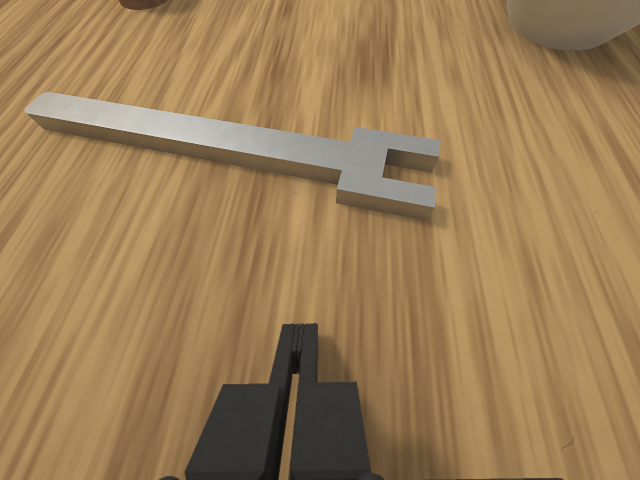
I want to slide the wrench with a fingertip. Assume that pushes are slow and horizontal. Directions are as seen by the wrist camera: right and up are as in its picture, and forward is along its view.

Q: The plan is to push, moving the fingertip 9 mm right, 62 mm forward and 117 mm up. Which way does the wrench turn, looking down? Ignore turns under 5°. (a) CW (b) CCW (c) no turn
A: b

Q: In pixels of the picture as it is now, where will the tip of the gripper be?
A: (322, 110)

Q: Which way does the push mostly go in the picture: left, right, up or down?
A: up

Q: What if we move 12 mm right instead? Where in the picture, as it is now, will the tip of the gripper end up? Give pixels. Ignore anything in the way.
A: (331, 334)

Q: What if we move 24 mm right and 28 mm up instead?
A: (361, 264)
